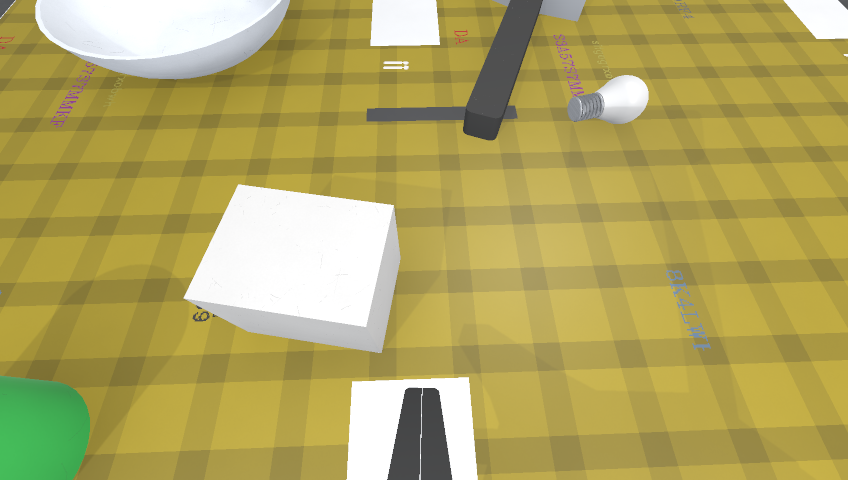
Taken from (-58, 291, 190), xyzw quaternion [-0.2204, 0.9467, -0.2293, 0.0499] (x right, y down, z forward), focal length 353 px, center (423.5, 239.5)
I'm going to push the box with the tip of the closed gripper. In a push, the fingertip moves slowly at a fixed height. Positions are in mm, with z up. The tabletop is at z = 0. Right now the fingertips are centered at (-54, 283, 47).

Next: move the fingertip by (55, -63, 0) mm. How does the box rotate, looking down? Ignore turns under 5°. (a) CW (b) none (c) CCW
c

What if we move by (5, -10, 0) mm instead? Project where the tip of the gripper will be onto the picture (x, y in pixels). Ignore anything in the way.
(422, 361)

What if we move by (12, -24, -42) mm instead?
(420, 341)

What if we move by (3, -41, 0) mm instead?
(457, 295)

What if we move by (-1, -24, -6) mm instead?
(448, 339)

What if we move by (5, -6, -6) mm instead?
(416, 372)

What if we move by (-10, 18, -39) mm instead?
(424, 448)
